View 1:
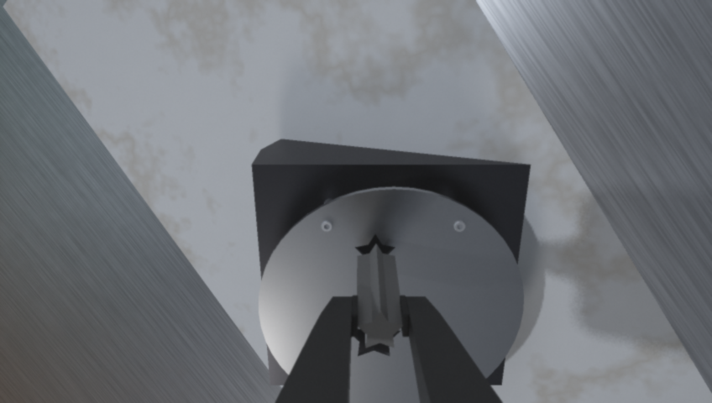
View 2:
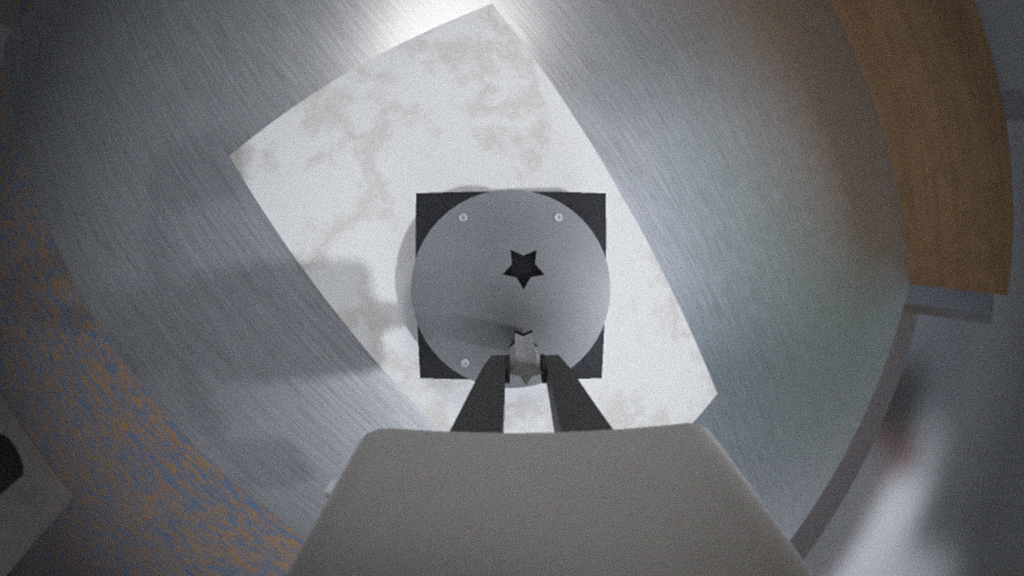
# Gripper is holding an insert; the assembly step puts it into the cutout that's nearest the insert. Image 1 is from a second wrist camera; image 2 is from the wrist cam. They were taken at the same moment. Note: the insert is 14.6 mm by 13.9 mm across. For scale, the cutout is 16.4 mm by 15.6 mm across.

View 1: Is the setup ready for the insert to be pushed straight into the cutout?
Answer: Yes. It's lined up and straight, so slide it straight in.
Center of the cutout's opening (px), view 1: (375, 253)
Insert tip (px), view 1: (376, 261)
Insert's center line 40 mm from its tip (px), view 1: (379, 322)
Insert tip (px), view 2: (523, 344)
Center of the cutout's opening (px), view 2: (523, 341)
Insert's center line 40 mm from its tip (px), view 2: (525, 365)
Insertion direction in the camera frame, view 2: [0.00, -0.09, 1.00]
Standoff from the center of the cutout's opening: 6.1 mm
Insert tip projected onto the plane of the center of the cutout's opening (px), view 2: (522, 341)
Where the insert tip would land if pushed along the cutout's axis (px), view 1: (375, 253)
